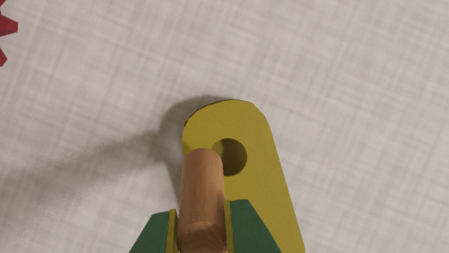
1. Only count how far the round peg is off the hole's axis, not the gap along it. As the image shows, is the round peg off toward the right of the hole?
No
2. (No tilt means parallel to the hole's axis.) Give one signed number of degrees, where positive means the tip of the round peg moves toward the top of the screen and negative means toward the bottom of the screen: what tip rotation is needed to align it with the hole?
-19
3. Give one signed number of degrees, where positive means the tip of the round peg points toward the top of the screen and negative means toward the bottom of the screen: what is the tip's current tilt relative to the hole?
19
